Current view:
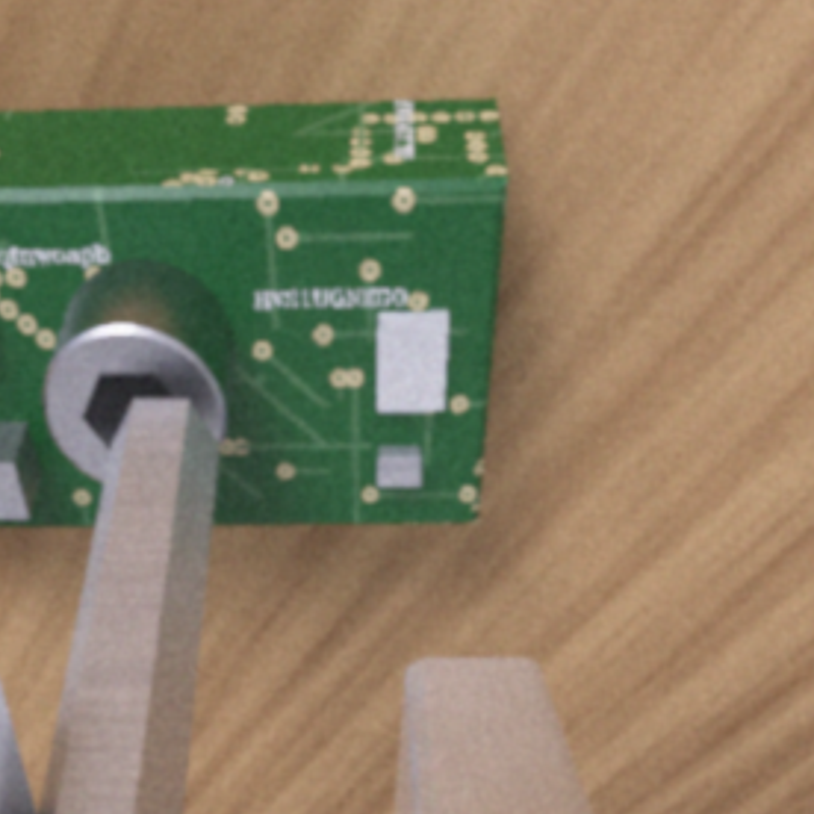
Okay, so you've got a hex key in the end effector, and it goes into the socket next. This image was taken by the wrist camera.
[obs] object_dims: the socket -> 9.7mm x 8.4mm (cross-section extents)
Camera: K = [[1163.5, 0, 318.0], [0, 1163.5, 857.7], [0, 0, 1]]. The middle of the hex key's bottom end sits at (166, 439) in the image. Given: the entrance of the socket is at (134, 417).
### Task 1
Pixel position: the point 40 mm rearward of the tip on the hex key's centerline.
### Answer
(117, 771)

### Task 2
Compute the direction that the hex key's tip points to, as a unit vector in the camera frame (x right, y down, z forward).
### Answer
[0.00, -0.78, 0.63]

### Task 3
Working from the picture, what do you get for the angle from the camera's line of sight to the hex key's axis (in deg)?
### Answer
32 deg

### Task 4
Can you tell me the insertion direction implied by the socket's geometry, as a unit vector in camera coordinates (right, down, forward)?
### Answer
[0.03, -0.79, 0.61]

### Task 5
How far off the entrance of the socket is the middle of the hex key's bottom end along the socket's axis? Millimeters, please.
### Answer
3.3 mm

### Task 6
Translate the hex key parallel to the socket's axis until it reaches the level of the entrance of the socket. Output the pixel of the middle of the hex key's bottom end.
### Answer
(170, 419)

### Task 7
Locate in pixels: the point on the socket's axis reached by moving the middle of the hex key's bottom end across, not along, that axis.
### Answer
(129, 437)

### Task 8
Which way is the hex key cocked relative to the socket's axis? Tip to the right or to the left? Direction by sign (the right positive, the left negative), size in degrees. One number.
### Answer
-2

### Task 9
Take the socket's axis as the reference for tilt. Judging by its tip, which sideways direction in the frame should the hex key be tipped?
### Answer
Right

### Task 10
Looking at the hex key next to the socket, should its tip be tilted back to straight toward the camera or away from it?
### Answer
Its tip should be tilted back toward the camera.

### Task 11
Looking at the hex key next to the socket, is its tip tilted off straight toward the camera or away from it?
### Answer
Its tip is tilted off away from the camera.
